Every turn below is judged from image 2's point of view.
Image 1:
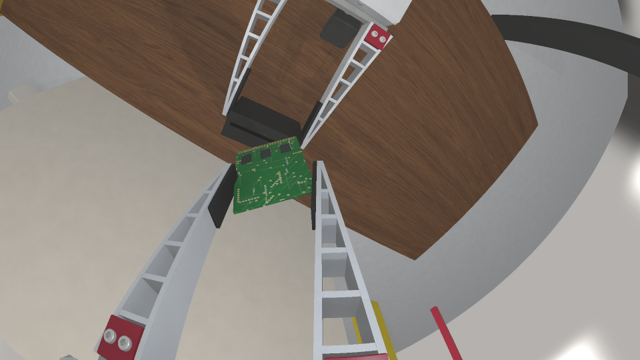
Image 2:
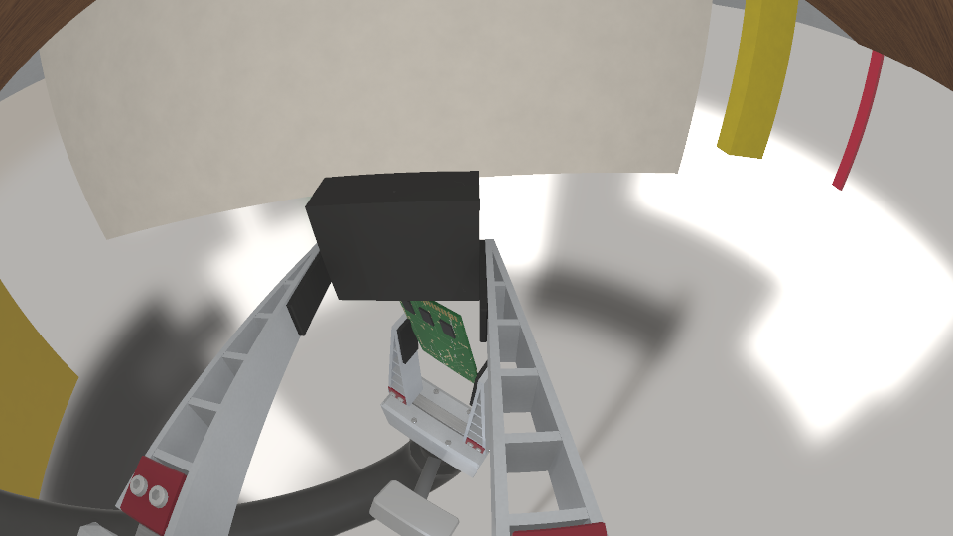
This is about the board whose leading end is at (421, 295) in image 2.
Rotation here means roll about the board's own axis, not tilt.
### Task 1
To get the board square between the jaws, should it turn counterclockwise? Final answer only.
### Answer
Yes
